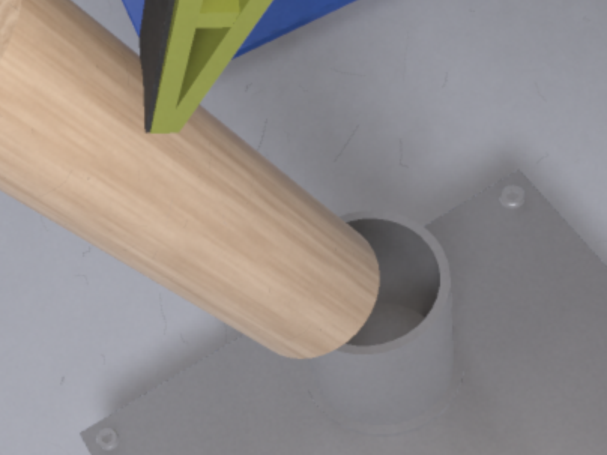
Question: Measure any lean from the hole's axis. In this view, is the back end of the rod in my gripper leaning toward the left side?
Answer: Yes
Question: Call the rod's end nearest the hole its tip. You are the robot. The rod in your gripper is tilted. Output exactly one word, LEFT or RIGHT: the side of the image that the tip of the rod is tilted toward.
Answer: RIGHT
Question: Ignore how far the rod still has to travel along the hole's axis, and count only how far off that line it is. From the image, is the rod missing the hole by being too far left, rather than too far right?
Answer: Yes
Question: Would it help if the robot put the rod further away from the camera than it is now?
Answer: Yes
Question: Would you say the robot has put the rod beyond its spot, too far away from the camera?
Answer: No
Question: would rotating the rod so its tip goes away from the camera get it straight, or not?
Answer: yes
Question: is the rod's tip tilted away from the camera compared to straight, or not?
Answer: no
